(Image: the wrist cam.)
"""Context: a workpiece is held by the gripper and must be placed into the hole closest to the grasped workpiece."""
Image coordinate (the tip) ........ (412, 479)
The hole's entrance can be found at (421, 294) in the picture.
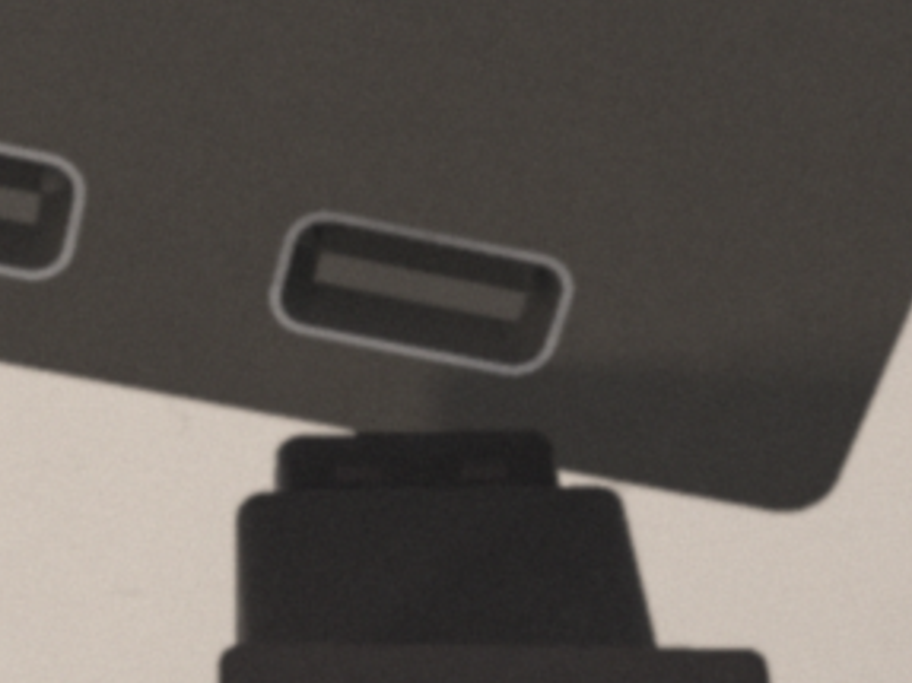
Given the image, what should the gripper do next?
Tilt the workpiece's tail end 3° left, pivoting on its tip. Roll it 12° clockwise, as seen from its tail end. Move the workpiece 1 mm right and 3 mm closer to the camera. Then slide it straight in.
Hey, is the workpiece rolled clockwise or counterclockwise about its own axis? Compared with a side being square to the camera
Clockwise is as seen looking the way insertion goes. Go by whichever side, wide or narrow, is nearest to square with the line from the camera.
clockwise
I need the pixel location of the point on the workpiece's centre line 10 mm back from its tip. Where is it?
(427, 582)
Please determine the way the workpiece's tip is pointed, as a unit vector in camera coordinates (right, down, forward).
[-0.06, -0.62, 0.78]
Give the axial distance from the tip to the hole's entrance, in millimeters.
15
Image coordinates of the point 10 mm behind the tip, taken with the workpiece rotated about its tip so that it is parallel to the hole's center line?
(418, 585)
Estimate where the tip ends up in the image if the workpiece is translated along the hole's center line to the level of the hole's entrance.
(404, 340)
